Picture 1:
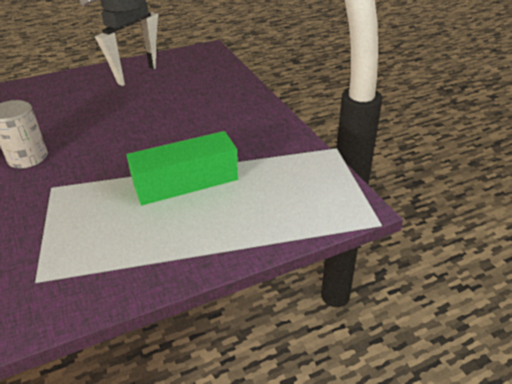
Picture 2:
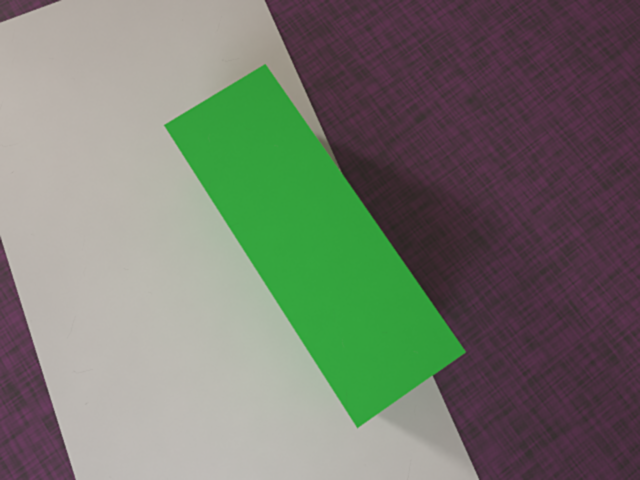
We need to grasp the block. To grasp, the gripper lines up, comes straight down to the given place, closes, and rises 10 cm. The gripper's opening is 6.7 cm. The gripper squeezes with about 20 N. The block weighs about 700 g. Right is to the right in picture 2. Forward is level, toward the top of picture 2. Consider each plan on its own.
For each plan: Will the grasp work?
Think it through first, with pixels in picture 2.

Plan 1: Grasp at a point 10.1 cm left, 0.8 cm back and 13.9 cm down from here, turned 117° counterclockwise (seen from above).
Open fingertips: (222, 66) and (224, 173)
Their height above the table: 4.1 cm
Way in: a finger hits the block at (224, 158).
Answer: No

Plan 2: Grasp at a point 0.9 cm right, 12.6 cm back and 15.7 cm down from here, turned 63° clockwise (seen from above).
Open fingertips: (403, 265) and (413, 381)
Their height above the table: 2.3 cm
Way in: clear.
The fingers overlap it by 4.6 cm from their tips.
They meet a corner or a slope.
That's too steep for friction to hold.
Answer: No
